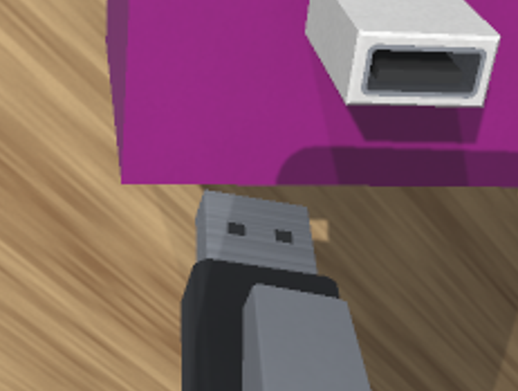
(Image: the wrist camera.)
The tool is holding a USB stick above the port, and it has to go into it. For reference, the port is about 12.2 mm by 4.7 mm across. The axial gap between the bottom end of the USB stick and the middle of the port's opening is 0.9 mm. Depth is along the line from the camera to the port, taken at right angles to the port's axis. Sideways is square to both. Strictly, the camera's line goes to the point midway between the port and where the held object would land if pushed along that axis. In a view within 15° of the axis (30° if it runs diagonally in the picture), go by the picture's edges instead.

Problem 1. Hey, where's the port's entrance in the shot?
(423, 71)

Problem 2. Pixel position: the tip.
(251, 211)

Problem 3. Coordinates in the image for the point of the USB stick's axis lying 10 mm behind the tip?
(257, 276)

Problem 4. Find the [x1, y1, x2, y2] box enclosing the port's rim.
[365, 49, 482, 93]

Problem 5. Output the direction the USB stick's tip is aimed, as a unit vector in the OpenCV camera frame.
[-0.05, -0.68, 0.73]

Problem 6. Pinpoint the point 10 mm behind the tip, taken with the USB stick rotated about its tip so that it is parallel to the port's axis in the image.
(267, 262)

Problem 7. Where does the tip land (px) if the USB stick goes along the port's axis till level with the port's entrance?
(250, 207)

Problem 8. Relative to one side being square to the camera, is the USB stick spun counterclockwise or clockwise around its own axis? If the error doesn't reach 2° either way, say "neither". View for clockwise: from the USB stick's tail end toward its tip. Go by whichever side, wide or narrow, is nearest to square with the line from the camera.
clockwise

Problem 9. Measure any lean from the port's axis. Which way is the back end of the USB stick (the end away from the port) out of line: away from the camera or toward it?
Away from the camera

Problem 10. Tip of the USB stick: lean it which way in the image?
Left

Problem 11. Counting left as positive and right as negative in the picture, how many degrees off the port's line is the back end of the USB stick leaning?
10°

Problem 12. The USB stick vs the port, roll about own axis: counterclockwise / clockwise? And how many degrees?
clockwise, 8°

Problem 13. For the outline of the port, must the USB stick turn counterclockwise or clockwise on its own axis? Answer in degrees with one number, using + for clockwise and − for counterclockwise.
-8

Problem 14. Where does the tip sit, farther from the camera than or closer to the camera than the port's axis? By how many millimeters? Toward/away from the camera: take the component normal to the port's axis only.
farther, 5.2 mm
